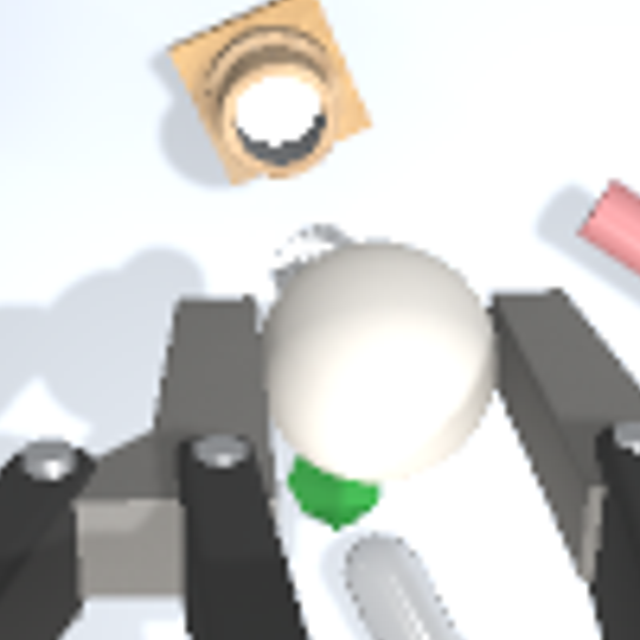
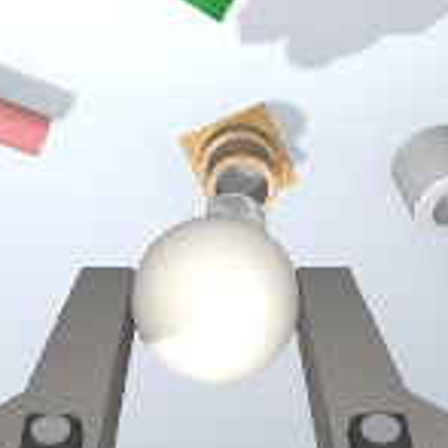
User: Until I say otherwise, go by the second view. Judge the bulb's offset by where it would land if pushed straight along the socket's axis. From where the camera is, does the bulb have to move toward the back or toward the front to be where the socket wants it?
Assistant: back
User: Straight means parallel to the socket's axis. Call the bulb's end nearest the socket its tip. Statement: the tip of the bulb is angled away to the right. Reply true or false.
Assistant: true
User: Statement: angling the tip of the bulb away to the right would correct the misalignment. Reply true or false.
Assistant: false
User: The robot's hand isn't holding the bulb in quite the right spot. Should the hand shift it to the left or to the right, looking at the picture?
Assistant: It should shift it to the right.
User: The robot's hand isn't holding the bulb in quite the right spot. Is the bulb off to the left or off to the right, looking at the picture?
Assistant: It's off to the left.
